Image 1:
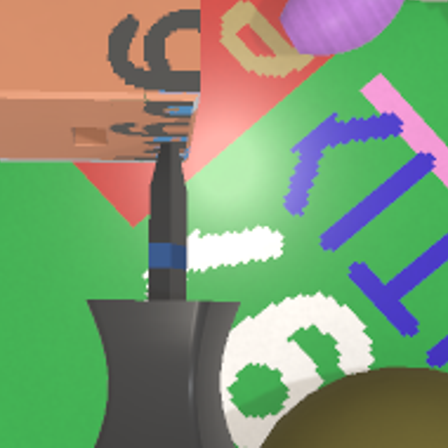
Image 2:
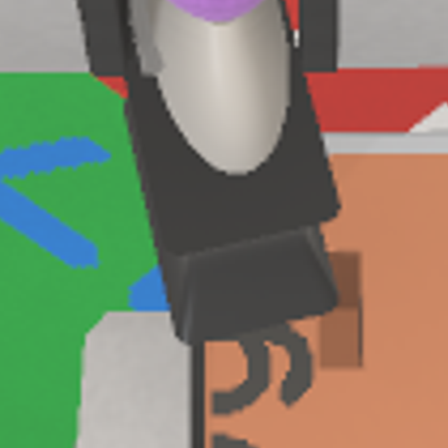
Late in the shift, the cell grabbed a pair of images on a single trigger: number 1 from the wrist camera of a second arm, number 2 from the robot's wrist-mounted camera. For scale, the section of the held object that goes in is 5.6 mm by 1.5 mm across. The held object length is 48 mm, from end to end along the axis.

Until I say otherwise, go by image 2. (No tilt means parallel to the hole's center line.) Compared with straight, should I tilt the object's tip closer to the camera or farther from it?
Farther from the camera.

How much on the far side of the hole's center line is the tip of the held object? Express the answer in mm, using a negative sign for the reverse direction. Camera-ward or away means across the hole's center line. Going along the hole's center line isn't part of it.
2

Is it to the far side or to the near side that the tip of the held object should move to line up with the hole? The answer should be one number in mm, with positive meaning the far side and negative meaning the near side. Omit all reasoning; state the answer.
-2

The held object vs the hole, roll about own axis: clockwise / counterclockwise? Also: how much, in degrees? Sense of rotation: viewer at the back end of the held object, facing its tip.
Counterclockwise, 13°

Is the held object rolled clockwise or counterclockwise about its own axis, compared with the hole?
Counterclockwise

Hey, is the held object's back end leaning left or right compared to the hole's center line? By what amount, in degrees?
0°

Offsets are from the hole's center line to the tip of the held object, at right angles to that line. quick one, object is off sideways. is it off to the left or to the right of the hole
to the left
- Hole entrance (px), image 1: (89, 137)
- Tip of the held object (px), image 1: (169, 145)
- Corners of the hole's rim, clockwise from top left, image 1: (71, 127), (104, 128), (106, 146), (75, 145)
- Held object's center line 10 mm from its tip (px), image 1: (167, 293)
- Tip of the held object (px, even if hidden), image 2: (235, 283)
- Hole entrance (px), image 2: (340, 307)
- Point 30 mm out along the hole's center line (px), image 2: (343, 89)
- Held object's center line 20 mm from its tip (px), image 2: (222, 114)
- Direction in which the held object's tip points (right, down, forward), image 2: [0.00, 0.53, 0.85]
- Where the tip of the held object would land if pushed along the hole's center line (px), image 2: (235, 284)
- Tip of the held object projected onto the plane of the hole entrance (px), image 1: (169, 142)

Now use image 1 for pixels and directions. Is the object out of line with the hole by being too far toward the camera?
No
